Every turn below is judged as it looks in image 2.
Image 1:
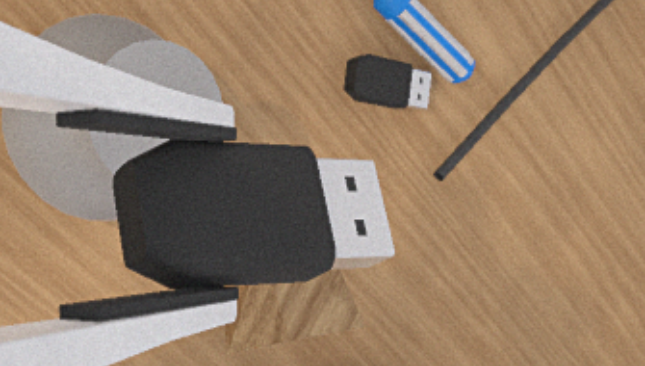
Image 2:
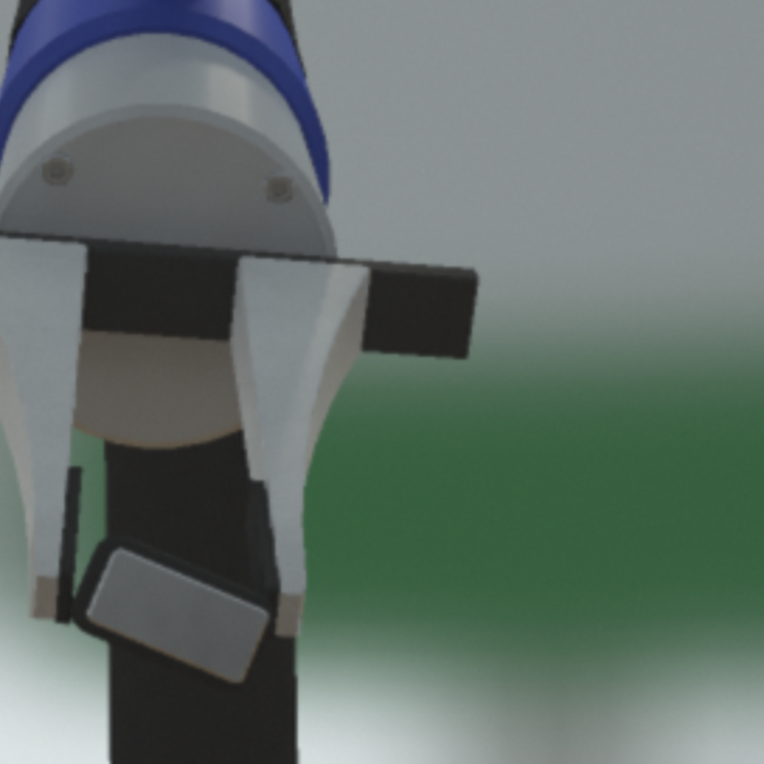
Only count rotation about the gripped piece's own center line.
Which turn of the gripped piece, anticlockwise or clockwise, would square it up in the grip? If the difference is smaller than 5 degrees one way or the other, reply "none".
Anticlockwise
